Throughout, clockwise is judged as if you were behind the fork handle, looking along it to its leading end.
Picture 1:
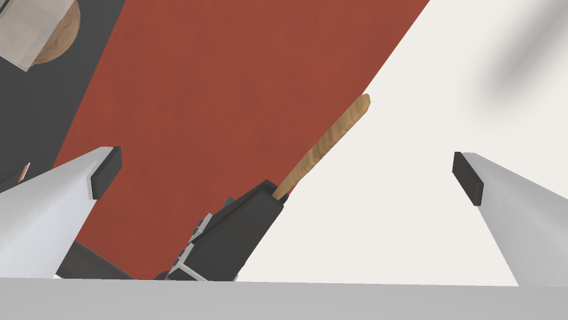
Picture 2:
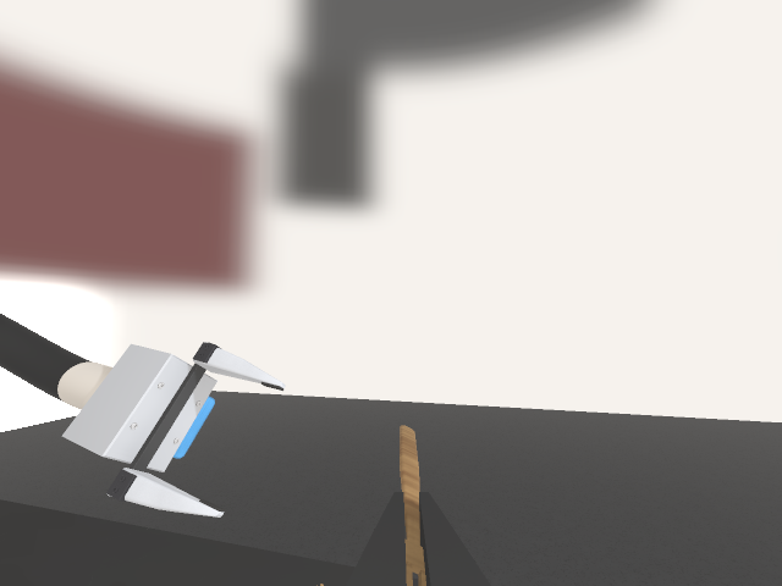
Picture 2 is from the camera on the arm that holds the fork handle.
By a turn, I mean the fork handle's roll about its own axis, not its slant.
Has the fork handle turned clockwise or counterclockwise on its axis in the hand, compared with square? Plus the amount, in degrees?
25.1° clockwise
